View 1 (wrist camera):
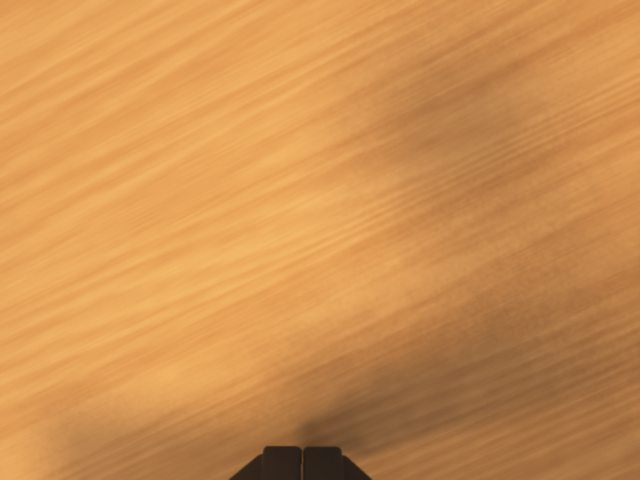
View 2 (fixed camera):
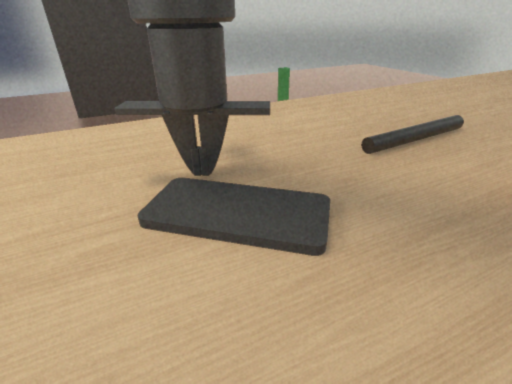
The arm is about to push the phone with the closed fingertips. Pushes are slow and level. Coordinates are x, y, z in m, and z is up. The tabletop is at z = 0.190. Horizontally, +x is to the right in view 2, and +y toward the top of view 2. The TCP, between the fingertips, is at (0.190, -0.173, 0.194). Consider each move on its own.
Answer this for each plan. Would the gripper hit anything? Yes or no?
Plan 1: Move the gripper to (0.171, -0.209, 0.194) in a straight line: Yes
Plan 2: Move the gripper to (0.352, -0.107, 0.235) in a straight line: No
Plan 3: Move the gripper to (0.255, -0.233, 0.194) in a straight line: Yes
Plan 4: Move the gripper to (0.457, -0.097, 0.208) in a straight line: Yes
